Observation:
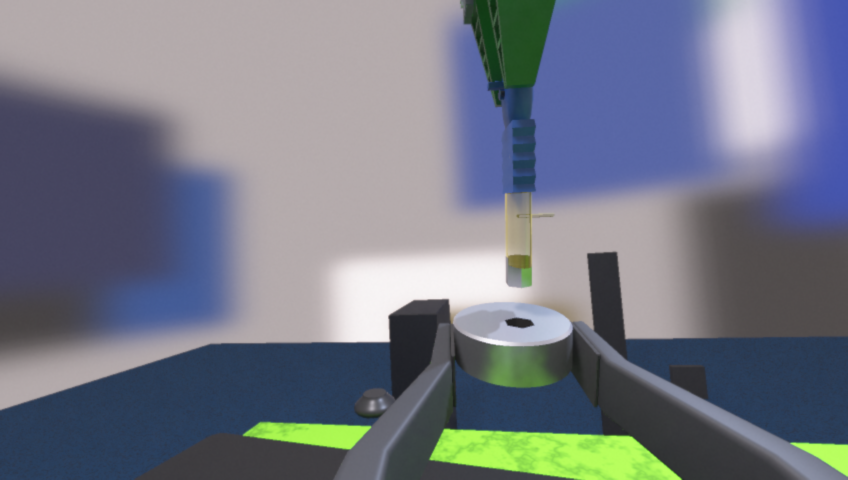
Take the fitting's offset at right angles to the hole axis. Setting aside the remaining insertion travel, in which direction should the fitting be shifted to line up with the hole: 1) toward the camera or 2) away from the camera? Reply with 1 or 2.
1
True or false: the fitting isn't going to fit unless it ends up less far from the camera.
True
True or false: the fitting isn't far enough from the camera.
False
